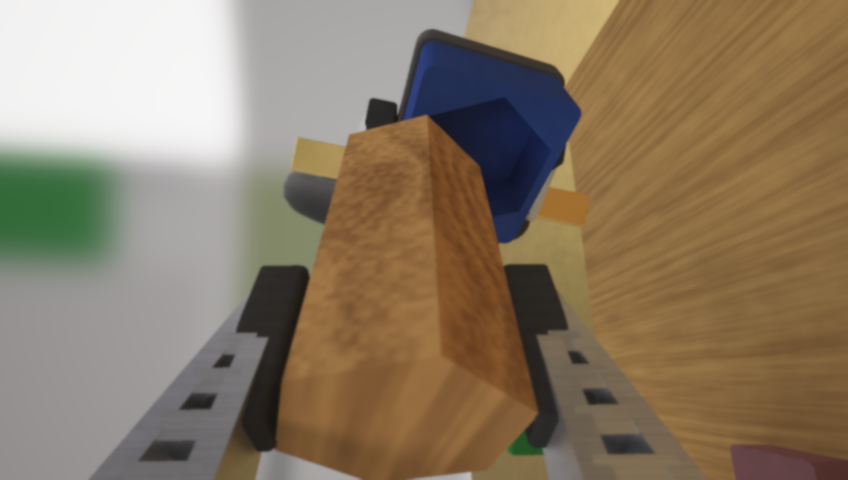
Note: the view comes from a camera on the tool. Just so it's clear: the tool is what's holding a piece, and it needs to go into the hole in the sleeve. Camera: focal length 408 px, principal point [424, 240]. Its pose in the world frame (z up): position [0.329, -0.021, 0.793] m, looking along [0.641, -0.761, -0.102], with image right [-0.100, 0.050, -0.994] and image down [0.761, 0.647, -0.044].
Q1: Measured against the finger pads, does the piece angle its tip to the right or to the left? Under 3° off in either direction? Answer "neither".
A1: neither

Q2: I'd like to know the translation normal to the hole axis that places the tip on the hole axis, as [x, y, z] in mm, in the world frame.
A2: [-1.9, 0.5, -16.7]

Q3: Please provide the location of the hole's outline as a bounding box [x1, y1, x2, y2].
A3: [405, 99, 547, 223]

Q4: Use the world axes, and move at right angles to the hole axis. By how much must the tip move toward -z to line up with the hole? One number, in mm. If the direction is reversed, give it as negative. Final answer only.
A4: 17

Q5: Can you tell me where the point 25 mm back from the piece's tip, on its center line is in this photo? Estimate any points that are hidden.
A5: [405, 254]

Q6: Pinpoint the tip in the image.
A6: [406, 183]

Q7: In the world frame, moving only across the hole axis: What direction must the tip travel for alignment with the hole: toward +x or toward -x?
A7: -x

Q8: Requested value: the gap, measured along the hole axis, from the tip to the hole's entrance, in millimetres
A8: 6

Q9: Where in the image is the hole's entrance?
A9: [475, 168]

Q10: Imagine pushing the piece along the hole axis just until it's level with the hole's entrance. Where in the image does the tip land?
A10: [407, 170]

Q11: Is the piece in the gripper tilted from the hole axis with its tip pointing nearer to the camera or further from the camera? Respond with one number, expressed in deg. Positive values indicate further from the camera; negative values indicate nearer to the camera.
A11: 0

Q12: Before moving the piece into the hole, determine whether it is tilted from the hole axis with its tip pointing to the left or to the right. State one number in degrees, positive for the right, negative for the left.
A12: 0
